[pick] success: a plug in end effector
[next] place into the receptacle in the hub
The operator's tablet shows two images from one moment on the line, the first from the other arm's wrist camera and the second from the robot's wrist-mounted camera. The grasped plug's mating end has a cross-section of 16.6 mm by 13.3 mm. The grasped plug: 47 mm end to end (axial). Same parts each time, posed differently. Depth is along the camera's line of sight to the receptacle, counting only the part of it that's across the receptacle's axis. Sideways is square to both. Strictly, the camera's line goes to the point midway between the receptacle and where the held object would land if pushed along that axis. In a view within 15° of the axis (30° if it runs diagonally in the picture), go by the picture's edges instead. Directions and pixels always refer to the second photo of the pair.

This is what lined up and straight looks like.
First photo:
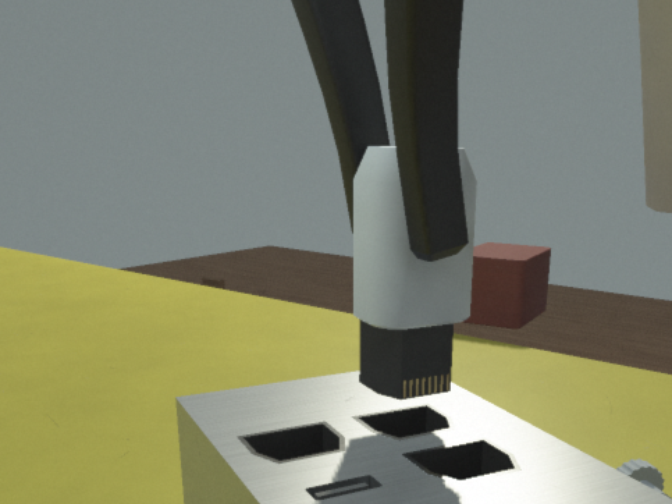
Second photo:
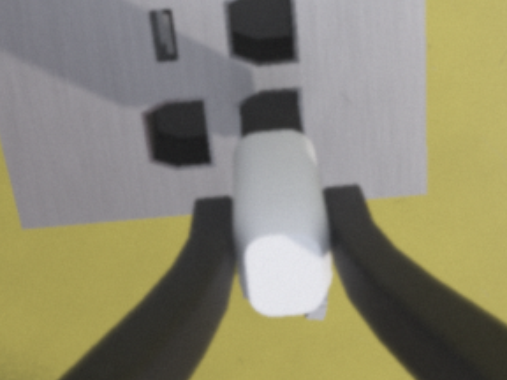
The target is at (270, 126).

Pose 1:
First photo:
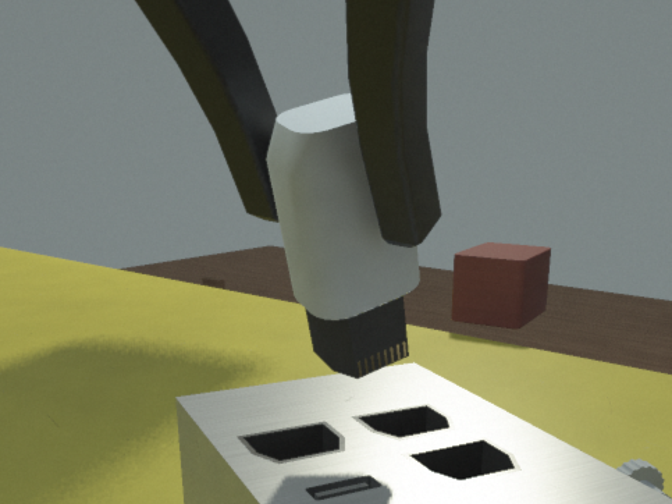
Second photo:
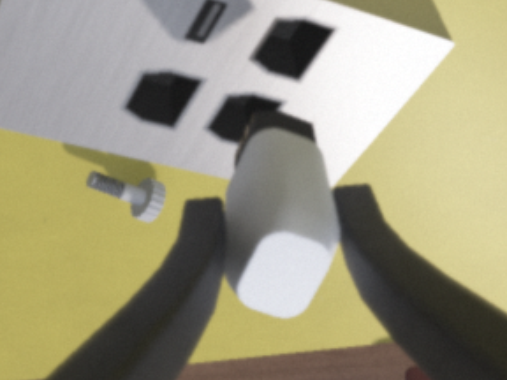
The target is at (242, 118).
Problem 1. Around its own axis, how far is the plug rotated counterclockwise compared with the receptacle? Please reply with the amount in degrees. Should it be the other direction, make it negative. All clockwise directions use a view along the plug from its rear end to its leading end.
+2.7

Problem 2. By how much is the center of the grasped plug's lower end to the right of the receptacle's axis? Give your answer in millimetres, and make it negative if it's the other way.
+5.7

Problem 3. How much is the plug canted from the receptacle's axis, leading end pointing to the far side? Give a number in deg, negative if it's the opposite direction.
+20.7
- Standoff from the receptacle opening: 16.5 mm

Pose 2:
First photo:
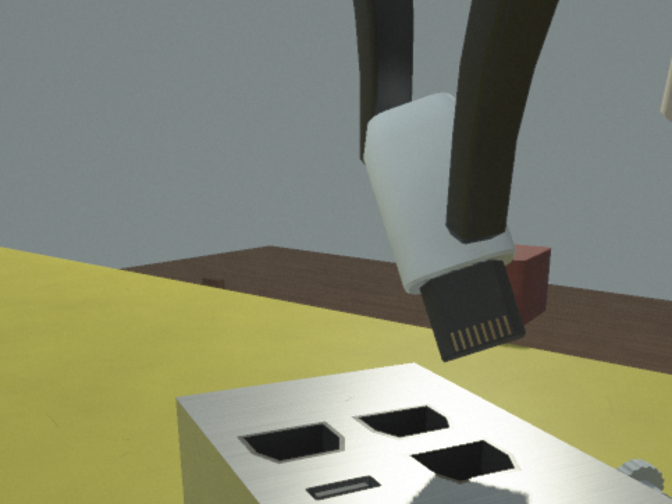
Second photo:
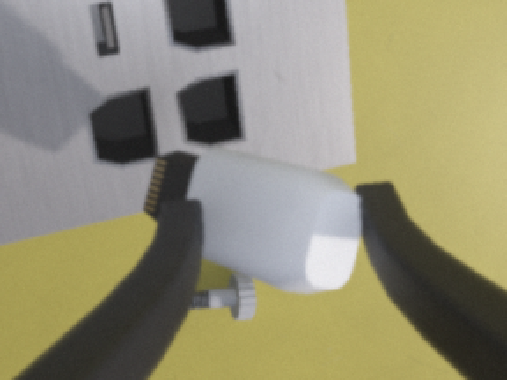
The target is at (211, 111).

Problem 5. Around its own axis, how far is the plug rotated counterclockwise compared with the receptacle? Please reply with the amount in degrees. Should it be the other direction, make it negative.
-31.5

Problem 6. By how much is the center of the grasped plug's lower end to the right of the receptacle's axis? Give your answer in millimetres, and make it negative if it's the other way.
-16.3
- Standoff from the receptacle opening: 18.9 mm
